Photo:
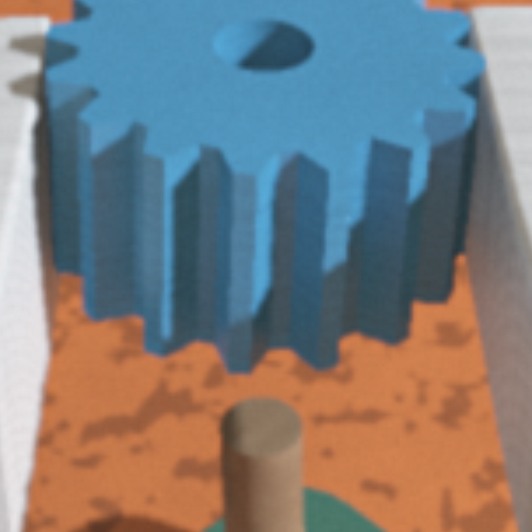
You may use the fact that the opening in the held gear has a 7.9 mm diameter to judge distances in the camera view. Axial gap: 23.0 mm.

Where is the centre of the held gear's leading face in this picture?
[256, 232]

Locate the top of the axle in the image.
[261, 426]

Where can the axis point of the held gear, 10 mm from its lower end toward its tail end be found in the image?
[260, 132]

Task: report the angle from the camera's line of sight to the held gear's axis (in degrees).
52

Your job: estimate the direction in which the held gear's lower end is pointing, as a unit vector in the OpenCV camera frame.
[-0.02, 0.87, 0.49]

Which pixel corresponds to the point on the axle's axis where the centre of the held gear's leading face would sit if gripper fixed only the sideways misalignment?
[255, 221]

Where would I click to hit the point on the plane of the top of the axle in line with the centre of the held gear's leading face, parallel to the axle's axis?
[261, 438]

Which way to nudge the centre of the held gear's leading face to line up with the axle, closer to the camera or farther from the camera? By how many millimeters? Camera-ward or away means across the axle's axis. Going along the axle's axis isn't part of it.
1.5 mm farther

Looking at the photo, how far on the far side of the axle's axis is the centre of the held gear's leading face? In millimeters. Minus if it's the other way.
-1.5

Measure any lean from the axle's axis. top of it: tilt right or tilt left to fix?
left

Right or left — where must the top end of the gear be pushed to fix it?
It must be pushed to the left.

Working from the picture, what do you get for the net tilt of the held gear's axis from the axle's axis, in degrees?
3
